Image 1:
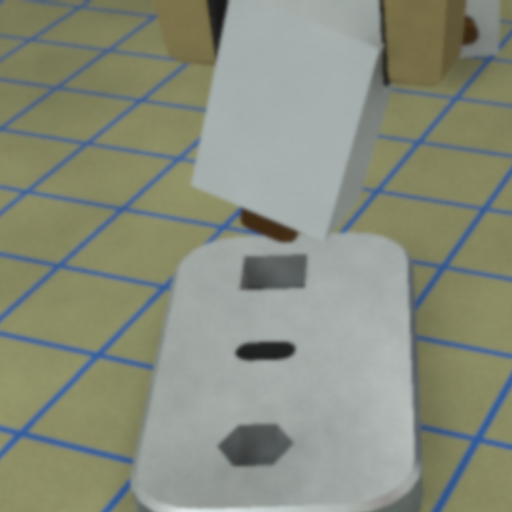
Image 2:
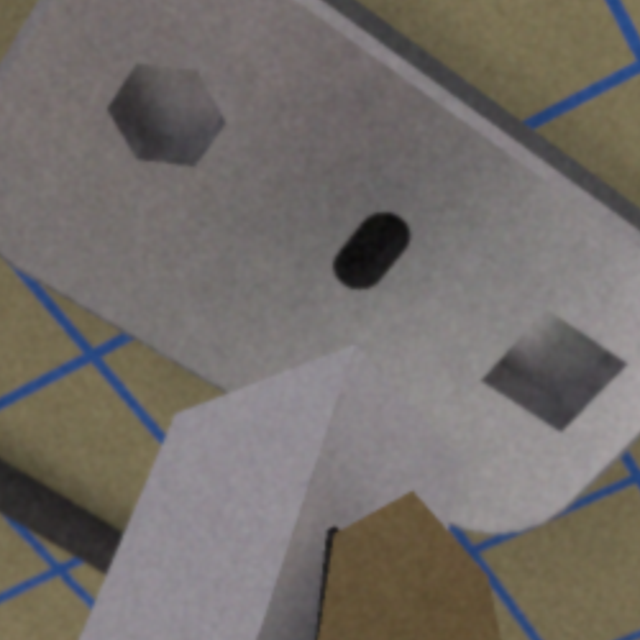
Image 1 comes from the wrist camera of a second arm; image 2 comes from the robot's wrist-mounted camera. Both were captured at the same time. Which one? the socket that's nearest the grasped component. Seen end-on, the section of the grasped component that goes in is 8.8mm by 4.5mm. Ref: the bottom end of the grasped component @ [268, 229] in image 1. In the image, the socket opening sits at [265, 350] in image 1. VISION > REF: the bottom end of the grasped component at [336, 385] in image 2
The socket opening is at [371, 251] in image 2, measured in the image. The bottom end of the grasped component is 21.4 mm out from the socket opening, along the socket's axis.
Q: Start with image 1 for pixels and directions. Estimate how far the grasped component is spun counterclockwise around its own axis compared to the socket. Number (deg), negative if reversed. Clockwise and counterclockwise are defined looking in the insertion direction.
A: -18.7
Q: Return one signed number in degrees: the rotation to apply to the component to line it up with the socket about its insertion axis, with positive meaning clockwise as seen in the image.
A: -18.7
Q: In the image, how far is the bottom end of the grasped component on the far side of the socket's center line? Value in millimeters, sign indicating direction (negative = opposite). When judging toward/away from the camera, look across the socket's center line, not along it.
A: -1
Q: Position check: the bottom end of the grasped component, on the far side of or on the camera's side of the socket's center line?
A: camera's side
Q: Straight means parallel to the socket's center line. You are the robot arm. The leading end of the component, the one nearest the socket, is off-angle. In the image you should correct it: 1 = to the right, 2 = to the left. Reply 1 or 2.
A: 1
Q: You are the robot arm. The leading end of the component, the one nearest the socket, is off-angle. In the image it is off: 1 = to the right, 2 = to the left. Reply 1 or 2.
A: 2
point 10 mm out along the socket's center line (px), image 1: [258, 295]
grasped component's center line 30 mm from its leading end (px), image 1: [318, 31]
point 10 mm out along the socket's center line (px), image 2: [366, 302]
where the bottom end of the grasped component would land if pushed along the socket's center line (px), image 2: [351, 266]
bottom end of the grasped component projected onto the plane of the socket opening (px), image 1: [281, 352]
